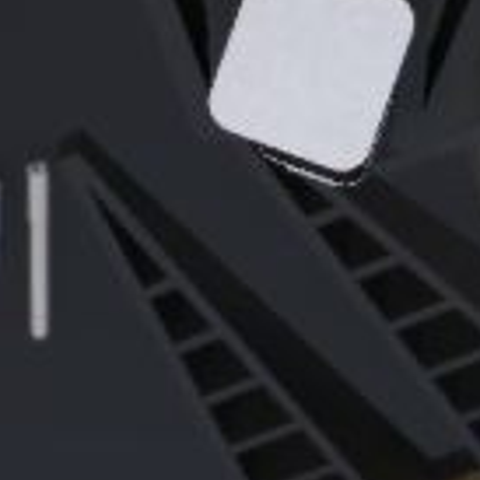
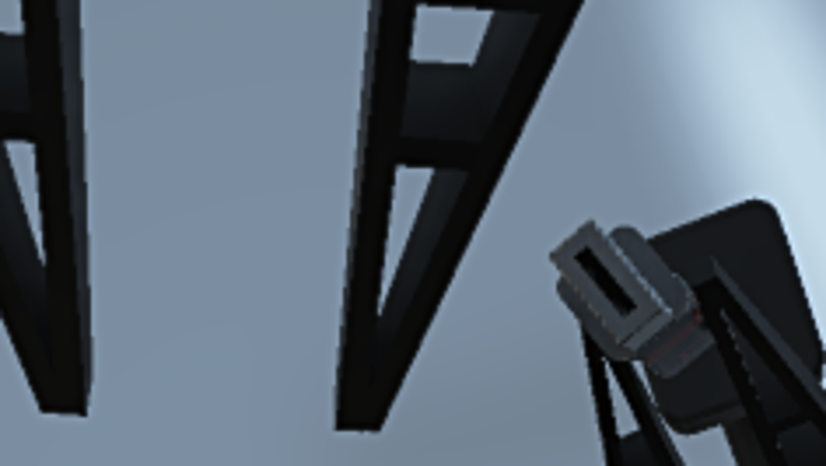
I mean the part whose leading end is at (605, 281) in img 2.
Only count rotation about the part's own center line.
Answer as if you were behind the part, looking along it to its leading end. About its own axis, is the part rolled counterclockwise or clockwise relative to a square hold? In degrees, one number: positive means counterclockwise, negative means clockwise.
-17
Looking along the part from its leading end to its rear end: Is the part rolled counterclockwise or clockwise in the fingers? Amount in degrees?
counterclockwise, 17°
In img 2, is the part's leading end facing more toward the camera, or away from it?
toward
